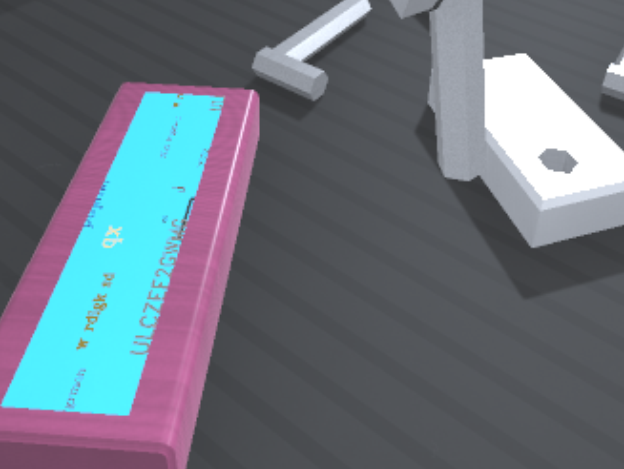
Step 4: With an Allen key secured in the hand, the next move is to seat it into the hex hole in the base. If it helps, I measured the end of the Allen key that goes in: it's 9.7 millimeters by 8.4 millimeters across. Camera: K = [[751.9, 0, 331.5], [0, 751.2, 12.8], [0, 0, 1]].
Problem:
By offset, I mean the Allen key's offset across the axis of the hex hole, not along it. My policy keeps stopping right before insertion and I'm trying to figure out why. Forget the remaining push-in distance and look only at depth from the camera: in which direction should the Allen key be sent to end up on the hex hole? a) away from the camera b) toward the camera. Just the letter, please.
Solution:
a

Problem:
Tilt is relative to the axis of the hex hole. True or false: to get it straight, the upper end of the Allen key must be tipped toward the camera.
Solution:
True

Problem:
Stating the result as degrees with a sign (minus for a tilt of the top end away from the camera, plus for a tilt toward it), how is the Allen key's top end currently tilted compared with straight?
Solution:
-3°

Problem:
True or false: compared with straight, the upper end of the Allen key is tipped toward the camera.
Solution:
False

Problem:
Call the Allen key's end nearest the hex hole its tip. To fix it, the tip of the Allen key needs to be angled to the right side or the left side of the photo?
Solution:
It needs to be angled to the left side.

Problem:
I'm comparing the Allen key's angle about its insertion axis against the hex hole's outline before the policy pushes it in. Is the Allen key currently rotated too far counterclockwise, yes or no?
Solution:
No.

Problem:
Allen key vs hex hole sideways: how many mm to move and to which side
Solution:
19.4 mm, right

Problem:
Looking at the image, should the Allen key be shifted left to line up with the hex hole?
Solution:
No
